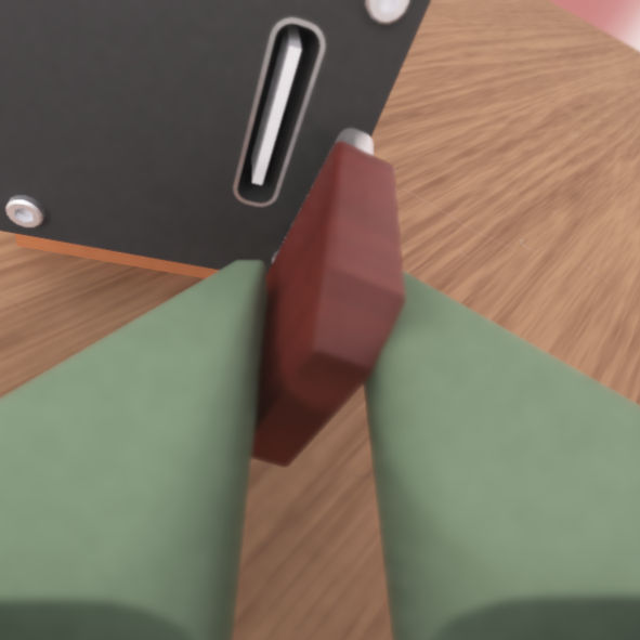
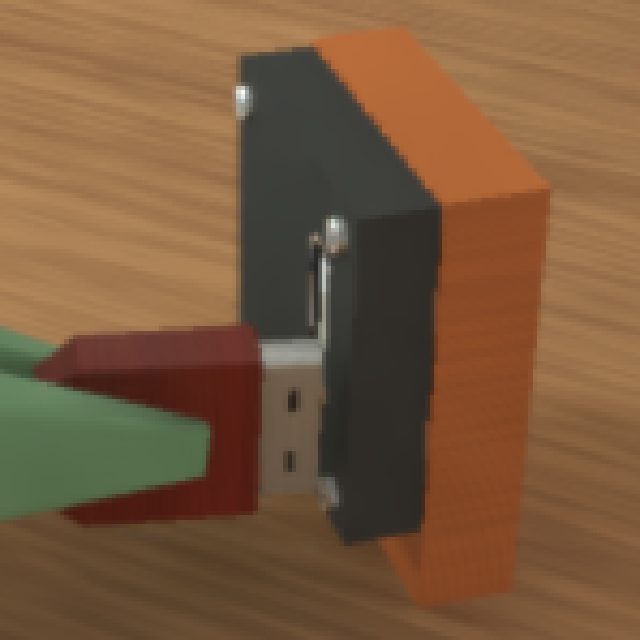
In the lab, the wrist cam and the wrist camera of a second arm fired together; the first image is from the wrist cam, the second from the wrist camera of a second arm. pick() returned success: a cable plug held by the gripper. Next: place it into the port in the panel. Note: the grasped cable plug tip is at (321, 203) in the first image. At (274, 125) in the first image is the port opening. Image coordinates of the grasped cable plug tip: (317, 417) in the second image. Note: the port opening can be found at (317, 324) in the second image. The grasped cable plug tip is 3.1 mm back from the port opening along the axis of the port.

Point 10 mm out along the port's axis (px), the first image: (276, 163)
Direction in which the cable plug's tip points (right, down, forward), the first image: [0.07, -0.72, 0.69]
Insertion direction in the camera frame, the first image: [-0.08, -0.75, 0.65]
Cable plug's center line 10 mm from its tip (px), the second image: (247, 421)
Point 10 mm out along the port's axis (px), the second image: (250, 335)
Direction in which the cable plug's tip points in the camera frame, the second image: [0.99, -0.06, 0.09]
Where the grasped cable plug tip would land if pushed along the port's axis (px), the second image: (338, 413)
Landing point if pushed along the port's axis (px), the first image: (319, 192)
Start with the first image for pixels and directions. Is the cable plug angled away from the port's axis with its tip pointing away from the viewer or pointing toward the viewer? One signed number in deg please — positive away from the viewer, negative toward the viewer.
4
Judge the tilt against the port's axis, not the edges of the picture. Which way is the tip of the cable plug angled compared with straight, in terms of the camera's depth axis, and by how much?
Away from the camera, 4°
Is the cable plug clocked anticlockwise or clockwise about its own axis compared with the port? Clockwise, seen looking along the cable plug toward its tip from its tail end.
Clockwise
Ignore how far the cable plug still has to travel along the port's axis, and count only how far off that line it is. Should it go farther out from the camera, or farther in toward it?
Farther in toward the camera, 12.1 mm.
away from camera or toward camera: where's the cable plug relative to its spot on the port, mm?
away from camera, 12.1 mm
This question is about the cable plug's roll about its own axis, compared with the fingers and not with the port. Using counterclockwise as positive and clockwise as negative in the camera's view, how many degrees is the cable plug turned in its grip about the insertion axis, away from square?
-25°
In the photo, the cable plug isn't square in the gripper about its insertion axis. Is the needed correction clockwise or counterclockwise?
Counterclockwise
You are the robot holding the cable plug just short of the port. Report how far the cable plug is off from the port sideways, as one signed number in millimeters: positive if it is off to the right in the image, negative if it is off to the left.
+5.6 mm
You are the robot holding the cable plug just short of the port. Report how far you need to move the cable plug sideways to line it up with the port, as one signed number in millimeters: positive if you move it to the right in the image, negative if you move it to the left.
-5.6 mm
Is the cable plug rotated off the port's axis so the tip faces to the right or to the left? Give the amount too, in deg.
Right, 8°
